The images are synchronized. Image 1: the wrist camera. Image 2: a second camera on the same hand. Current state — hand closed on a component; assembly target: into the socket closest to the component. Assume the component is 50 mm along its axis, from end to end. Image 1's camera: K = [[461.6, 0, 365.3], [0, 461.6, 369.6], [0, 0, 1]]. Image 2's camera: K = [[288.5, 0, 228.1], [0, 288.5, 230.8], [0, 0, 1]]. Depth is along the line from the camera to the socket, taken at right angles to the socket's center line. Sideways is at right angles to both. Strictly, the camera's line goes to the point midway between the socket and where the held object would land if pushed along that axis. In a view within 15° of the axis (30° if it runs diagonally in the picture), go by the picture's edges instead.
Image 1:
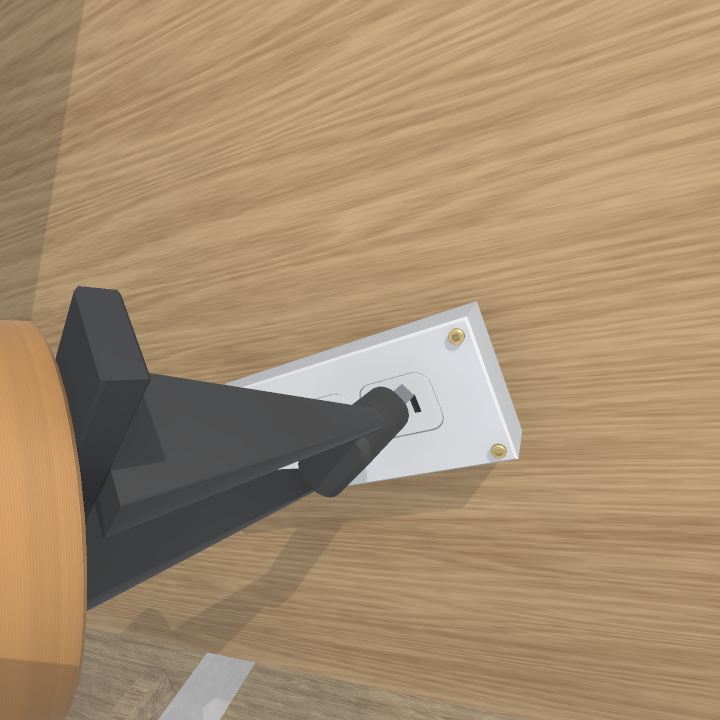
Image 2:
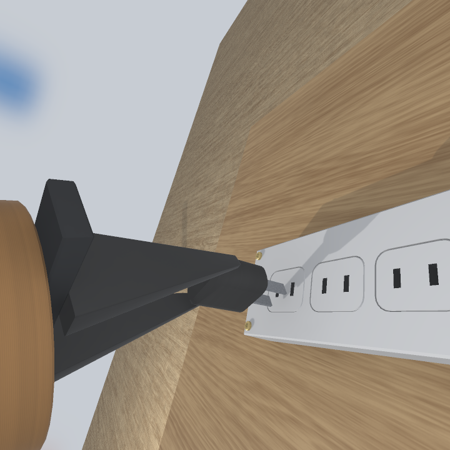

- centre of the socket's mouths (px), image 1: [400, 407]
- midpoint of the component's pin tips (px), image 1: [397, 400]
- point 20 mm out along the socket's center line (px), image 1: [383, 431]
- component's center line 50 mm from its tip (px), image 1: [329, 463]
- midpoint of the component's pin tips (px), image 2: [277, 295]
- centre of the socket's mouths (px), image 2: [284, 289]
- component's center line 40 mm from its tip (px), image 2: [217, 282]
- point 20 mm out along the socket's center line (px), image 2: [256, 280]
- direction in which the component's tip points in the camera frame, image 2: [0.82, 0.28, 0.50]
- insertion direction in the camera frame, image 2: [0.85, 0.33, 0.40]
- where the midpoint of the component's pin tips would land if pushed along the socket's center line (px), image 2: [282, 297]
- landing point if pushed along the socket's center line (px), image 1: [400, 397]

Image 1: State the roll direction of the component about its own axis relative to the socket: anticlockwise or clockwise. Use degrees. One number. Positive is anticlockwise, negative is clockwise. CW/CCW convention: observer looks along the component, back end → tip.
30

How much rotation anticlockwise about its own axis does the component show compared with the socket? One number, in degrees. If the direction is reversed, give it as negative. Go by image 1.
30

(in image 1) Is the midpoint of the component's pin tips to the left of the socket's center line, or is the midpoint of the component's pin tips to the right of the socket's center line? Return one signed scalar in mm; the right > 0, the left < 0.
-2.2

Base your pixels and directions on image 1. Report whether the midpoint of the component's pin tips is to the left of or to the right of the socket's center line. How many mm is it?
left, 2.2 mm

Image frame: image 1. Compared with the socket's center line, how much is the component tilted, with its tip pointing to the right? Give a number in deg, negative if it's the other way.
7

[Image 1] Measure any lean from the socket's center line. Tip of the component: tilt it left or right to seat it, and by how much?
Left by 7°

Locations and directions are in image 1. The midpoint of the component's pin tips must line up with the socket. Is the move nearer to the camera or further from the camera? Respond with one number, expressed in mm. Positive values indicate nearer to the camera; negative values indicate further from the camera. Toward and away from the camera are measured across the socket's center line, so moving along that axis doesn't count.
-3.7
